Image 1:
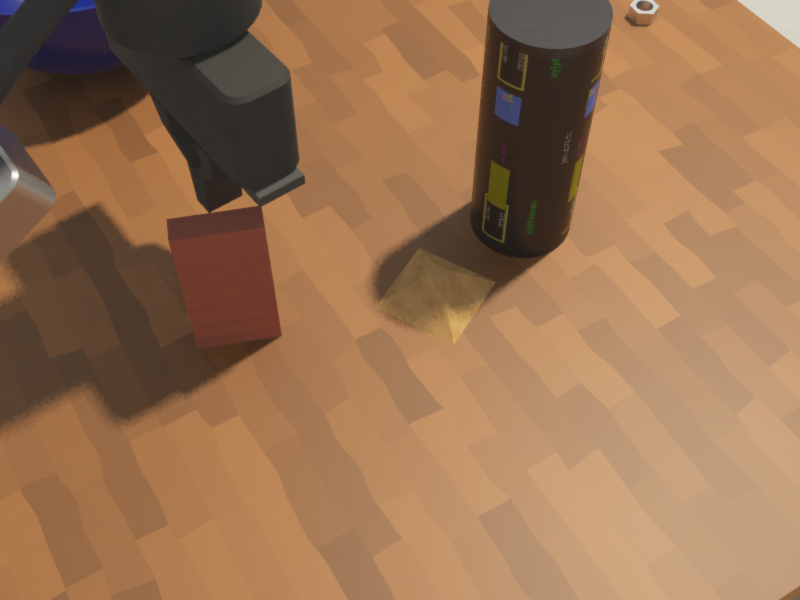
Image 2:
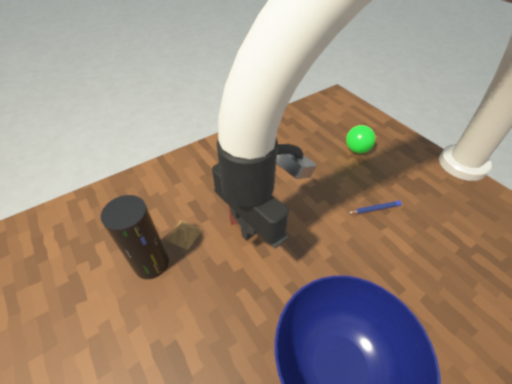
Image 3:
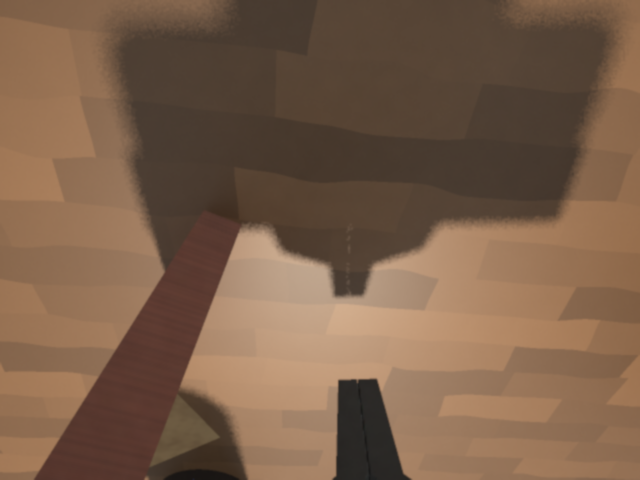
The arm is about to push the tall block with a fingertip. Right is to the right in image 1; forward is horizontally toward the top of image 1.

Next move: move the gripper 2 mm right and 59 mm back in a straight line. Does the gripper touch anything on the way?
Yes
